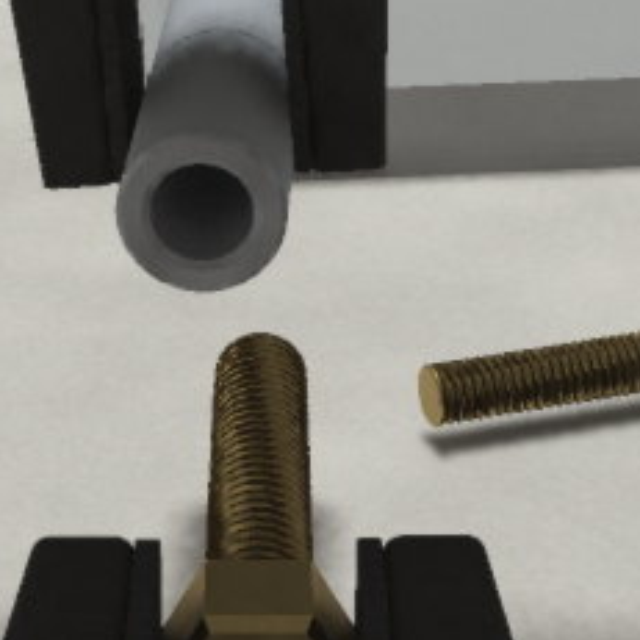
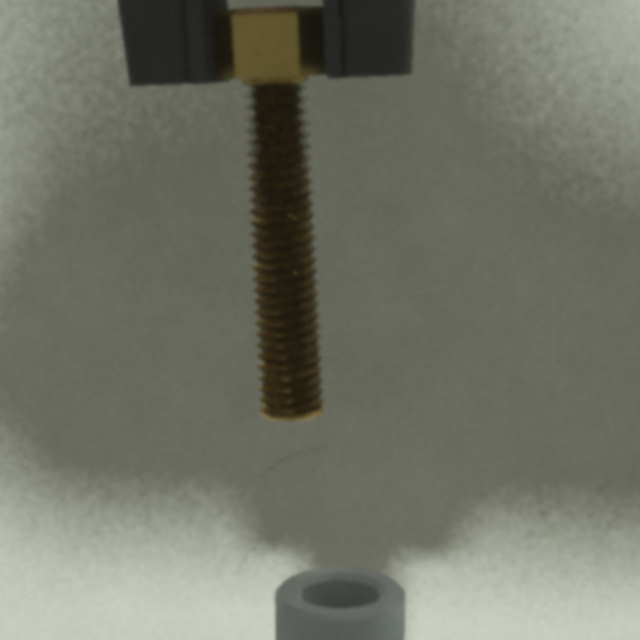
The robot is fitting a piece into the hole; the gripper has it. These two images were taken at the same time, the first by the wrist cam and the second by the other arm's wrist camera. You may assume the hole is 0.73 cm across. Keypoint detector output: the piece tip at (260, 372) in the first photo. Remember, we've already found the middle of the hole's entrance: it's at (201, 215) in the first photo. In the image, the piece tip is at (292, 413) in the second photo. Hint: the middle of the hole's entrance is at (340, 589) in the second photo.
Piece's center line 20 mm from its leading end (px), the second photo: (281, 194)
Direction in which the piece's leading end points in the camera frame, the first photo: [-0.01, -0.30, 0.95]
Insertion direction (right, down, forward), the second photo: [-0.01, 0.97, 0.23]
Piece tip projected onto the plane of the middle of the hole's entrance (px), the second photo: (292, 570)
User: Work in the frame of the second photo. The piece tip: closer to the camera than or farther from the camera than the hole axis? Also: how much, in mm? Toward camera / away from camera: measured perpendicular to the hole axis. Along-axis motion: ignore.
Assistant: 4.6 mm farther
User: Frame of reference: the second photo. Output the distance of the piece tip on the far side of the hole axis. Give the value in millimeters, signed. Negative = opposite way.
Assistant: +4.6
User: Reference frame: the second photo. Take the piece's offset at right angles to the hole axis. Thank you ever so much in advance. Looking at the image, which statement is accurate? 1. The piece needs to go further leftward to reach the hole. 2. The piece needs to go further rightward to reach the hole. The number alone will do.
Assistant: 2
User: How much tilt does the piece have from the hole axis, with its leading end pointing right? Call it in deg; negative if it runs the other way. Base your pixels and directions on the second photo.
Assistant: +3
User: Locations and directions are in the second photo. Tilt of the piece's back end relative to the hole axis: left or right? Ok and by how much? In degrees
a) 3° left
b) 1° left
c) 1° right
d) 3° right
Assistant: a
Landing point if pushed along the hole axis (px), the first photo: (271, 271)
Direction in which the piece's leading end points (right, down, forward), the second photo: [0.04, 0.97, 0.22]
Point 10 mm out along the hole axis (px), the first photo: (190, 275)
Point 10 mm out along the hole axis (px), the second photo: (340, 485)
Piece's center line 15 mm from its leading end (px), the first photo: (259, 491)
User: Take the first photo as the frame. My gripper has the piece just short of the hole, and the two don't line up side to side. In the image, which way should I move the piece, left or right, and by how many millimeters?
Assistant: Left, 5.4 mm
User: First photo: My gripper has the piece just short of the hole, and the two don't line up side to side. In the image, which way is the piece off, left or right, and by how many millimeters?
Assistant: Right, 5.4 mm
